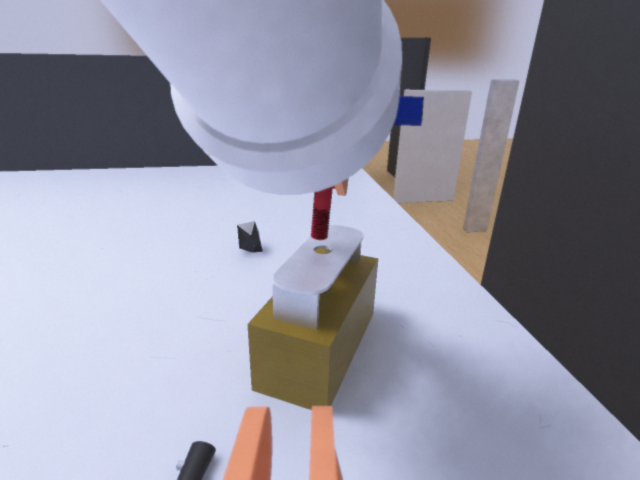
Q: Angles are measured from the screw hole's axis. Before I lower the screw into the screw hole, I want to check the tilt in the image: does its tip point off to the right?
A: No
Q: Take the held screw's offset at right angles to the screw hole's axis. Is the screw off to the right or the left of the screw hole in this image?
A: The left
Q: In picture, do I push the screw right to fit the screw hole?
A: Yes
